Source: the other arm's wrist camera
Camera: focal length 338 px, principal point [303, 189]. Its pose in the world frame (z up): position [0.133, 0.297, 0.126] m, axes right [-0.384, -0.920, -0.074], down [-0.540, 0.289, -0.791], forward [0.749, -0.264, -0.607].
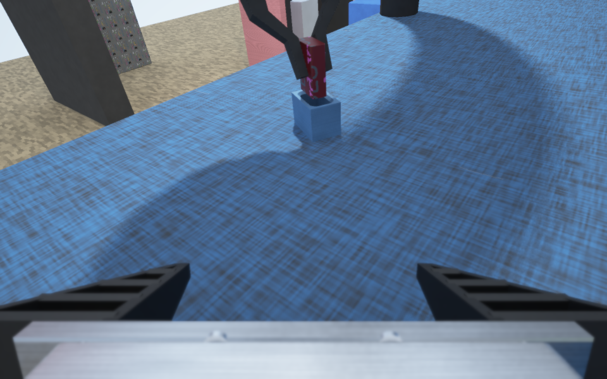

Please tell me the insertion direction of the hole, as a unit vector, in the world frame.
[0.00, 0.00, -1.00]
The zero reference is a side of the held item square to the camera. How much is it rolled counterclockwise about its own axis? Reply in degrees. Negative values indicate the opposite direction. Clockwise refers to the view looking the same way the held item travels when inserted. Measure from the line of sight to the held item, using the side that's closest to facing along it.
23
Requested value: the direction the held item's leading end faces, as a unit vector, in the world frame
[0.00, 0.00, -1.00]
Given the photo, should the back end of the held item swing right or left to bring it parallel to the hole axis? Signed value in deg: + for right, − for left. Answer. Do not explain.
0
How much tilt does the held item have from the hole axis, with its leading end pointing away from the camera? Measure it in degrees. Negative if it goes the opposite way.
0
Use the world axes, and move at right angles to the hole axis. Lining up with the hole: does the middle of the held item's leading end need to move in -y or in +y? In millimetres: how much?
-y, 1 mm
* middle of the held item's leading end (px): [313, 92]
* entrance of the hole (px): [315, 97]
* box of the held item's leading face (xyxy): [300, 85, 327, 99]
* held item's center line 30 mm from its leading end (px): [311, 50]
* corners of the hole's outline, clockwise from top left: [298, 92], [316, 88], [332, 101], [313, 106]
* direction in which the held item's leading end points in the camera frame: [0.07, 0.79, 0.61]
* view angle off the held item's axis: 68°
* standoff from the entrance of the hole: 4 mm
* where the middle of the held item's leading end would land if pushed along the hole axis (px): [313, 96]
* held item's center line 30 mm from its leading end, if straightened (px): [310, 50]
